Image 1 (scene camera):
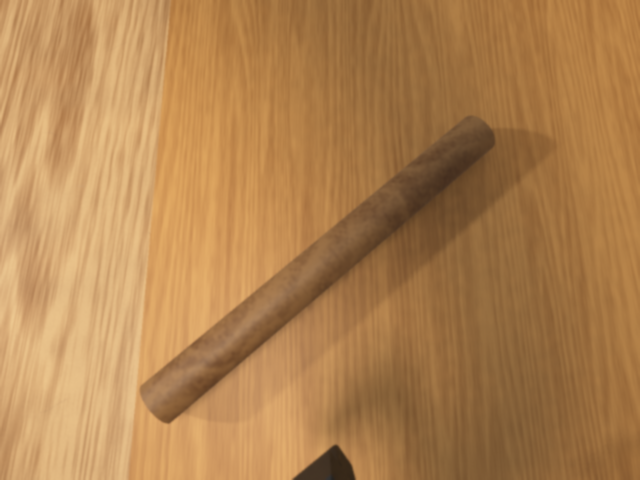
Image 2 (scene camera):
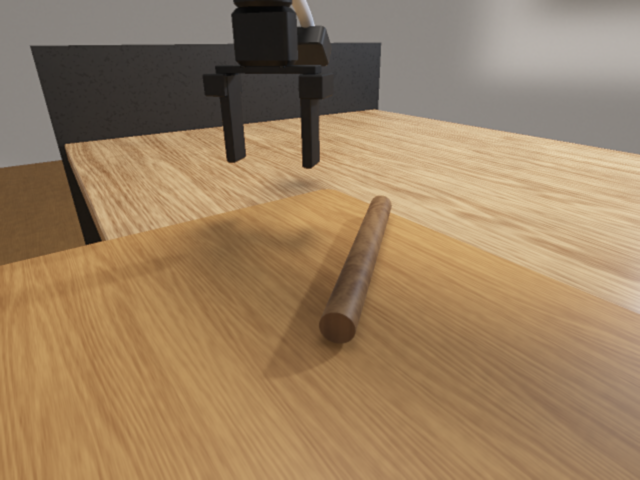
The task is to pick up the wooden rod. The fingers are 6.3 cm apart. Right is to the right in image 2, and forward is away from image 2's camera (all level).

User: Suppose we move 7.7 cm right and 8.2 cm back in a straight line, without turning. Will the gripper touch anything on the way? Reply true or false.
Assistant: false
